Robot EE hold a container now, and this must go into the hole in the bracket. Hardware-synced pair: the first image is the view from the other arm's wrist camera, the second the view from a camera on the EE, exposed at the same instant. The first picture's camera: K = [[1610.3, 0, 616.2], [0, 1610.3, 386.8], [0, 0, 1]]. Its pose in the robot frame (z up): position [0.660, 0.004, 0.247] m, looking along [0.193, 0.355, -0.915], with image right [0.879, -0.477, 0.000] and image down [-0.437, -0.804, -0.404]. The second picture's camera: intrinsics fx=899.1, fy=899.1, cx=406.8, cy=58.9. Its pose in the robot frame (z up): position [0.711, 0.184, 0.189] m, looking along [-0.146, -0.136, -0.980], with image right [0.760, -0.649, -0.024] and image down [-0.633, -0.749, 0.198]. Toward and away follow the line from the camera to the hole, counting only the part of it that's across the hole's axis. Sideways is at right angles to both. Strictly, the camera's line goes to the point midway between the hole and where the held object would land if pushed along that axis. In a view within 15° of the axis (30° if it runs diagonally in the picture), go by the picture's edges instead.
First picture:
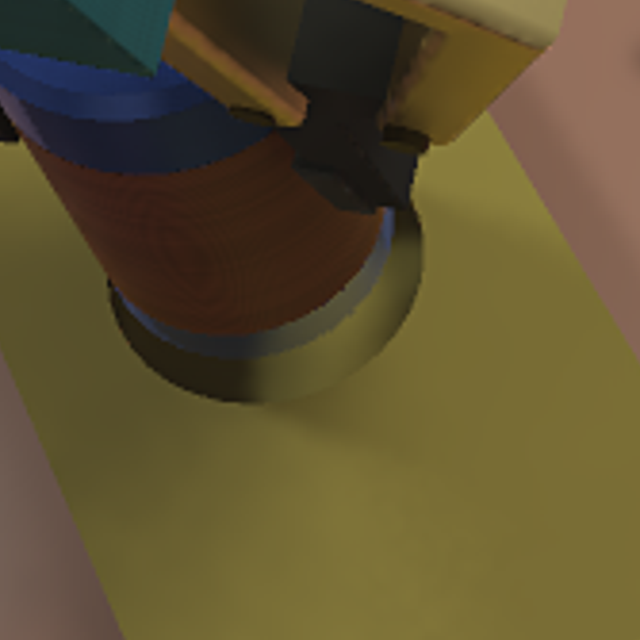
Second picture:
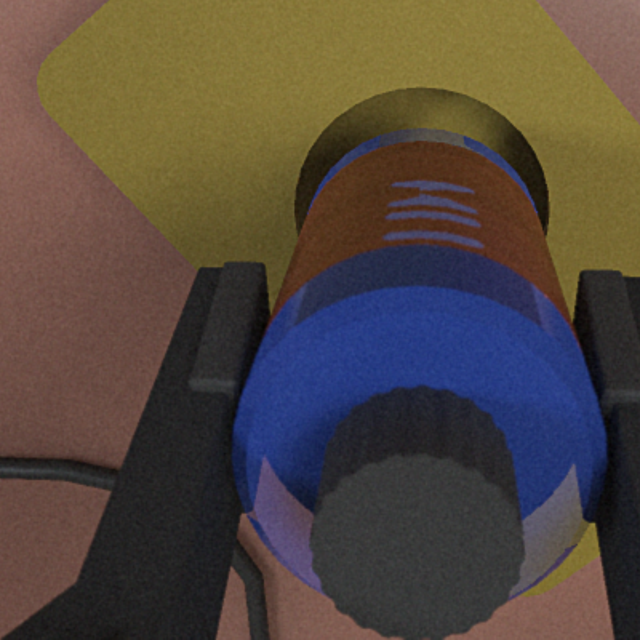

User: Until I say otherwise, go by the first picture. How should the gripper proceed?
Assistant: It's lined up and straight, so guide it straight in.
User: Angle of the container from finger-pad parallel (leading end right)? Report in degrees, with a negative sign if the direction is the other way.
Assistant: 0
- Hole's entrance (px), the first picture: (266, 259)
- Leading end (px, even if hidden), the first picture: (253, 236)
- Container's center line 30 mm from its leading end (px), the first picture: (207, 128)
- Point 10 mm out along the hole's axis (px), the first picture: (253, 227)
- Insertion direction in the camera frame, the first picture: [0.00, 0.40, 0.91]
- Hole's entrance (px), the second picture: (421, 211)
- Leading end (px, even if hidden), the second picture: (422, 236)
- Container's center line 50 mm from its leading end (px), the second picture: (419, 388)
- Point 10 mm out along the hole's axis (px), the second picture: (421, 231)
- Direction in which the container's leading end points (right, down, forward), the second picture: [0.02, -0.20, 0.98]
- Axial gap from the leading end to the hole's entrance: 9.5 mm
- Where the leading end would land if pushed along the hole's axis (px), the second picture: (422, 217)
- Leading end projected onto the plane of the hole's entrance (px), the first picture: (265, 266)
